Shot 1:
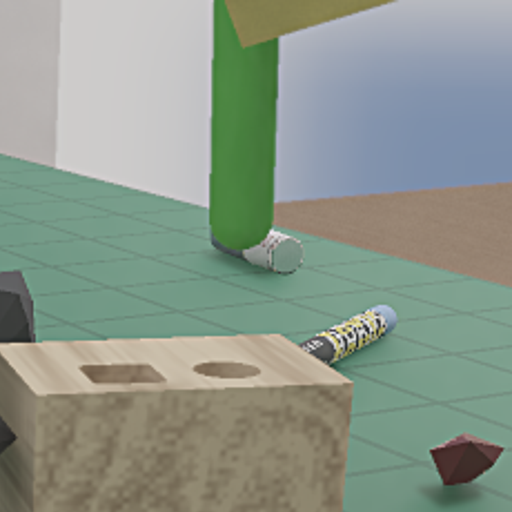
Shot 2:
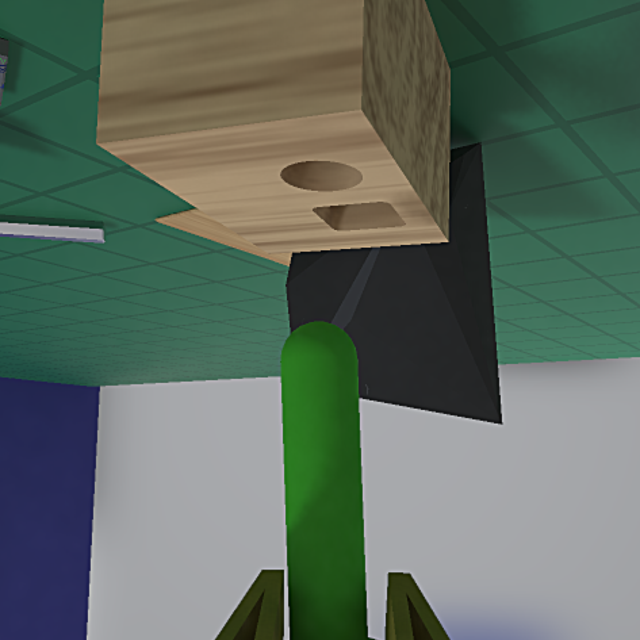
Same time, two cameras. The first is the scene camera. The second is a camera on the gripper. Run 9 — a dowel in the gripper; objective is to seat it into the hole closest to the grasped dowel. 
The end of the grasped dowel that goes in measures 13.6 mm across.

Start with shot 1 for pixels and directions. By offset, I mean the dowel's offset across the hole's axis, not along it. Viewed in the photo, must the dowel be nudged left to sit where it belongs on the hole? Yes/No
Yes
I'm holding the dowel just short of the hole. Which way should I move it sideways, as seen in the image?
Left.
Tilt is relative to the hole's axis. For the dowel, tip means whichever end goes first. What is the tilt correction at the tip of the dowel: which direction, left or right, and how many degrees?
Left, 2°
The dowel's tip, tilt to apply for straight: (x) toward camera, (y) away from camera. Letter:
x
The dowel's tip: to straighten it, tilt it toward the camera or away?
Toward, by 4°.
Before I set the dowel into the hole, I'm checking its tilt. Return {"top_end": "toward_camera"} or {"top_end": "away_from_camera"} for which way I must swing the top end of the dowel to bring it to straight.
{"top_end": "away_from_camera"}
